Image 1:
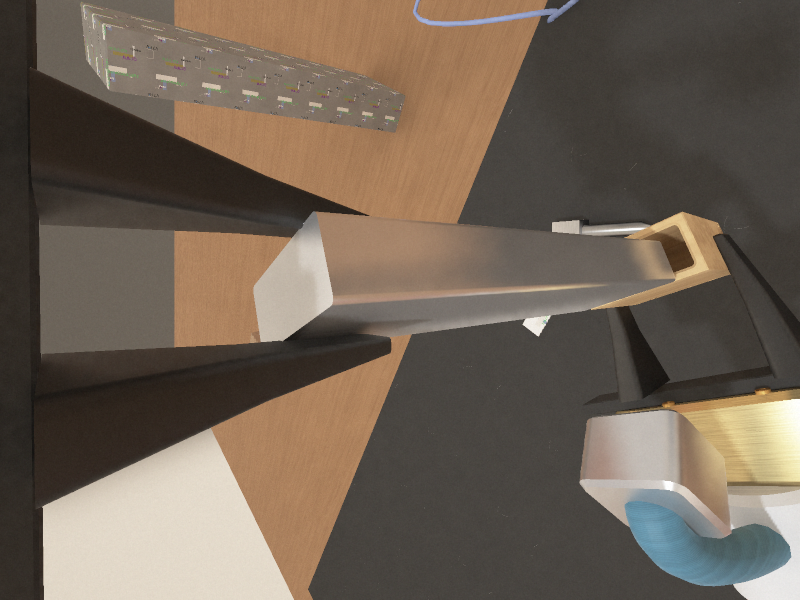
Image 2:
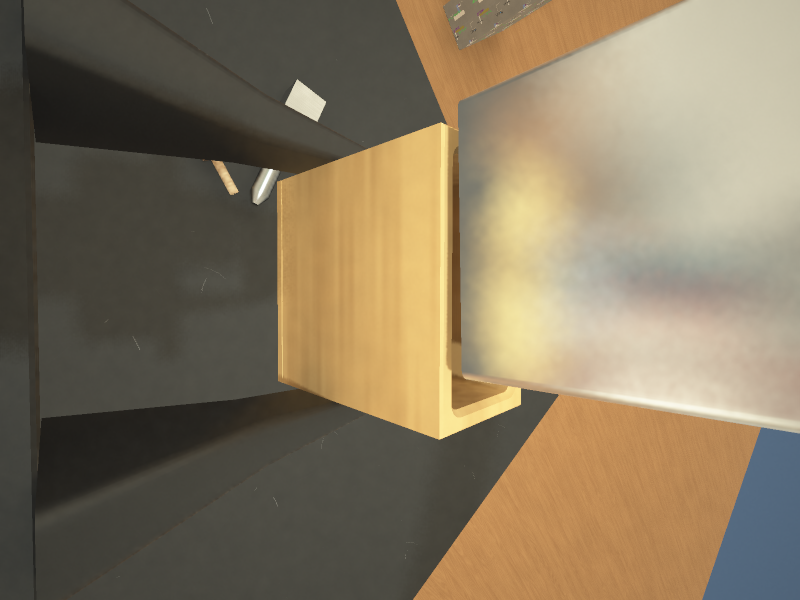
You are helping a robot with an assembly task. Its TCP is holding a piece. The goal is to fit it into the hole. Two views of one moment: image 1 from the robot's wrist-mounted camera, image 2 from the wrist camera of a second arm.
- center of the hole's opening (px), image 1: (632, 264)
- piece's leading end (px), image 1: (617, 278)
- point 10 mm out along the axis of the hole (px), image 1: (621, 264)
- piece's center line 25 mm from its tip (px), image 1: (586, 279)
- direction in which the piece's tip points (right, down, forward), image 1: [0.79, -0.04, 0.61]
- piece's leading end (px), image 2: (493, 243)
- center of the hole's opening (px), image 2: (487, 282)
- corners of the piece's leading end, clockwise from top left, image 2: (457, 96), (519, 131), (523, 365), (461, 380)
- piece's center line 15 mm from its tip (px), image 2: (594, 230)
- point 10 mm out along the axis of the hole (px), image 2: (545, 282)
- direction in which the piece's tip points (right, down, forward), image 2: [-0.71, 0.02, 0.70]
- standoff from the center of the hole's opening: 3.3 mm
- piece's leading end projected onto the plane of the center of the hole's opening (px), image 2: (475, 244)
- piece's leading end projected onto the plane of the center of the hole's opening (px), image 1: (621, 278)
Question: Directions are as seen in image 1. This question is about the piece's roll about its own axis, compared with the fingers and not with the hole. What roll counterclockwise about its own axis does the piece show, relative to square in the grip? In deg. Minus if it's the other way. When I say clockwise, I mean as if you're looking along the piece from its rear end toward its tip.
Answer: 19.5
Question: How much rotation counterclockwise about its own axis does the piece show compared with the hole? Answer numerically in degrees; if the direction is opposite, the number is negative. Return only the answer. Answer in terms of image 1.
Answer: -1.2
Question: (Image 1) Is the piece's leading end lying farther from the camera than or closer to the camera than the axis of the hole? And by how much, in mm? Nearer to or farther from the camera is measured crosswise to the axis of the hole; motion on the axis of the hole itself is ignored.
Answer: 4.1 mm farther
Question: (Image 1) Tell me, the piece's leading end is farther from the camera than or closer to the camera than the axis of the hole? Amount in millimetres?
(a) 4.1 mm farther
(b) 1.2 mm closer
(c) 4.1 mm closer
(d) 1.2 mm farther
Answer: a
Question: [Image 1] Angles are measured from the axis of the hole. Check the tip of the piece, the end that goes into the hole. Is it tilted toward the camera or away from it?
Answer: Toward the camera
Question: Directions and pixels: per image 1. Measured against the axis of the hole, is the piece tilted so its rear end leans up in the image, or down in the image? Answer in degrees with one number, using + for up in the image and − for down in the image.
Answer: -1.1
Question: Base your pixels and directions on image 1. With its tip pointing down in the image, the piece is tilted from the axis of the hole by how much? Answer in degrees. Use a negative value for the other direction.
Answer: -1.1
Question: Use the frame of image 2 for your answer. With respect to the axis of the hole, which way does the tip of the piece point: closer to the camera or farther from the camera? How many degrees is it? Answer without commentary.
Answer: 0.1° farther
